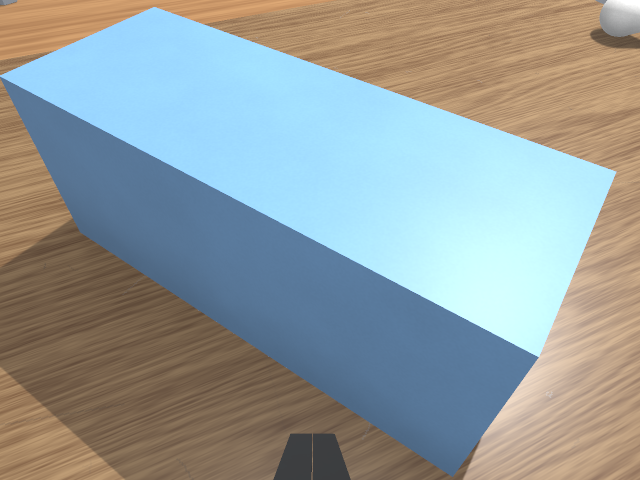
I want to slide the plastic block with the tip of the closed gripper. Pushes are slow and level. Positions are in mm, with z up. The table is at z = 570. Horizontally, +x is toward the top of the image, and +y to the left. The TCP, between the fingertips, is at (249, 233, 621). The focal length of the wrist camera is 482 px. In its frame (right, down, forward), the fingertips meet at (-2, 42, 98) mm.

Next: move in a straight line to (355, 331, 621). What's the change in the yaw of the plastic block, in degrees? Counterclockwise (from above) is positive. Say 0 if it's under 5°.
0

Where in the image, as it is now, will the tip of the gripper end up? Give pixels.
(33, 132)
